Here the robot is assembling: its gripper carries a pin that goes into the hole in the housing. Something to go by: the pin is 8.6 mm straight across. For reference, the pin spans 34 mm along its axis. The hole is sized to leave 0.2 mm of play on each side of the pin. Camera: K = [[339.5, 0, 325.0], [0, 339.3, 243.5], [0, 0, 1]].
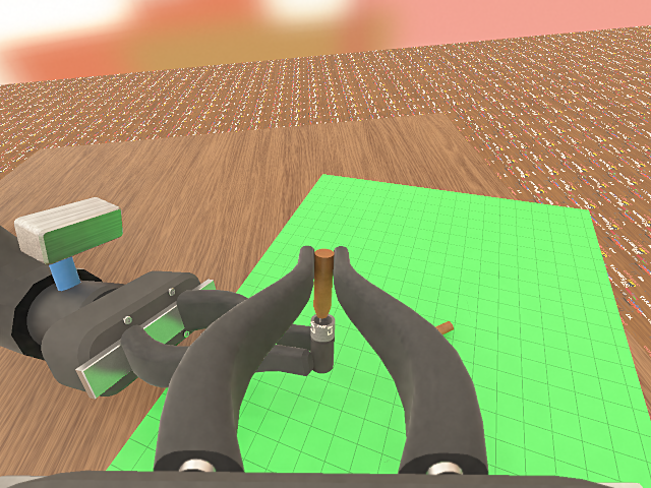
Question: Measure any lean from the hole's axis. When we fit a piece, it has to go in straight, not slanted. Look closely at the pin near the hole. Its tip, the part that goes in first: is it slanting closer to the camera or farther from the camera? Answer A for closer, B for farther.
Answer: B

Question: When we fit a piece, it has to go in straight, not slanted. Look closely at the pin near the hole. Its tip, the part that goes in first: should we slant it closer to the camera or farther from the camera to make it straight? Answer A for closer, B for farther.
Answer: A

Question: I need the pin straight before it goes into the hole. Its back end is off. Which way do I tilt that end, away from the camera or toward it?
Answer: Away from the camera.
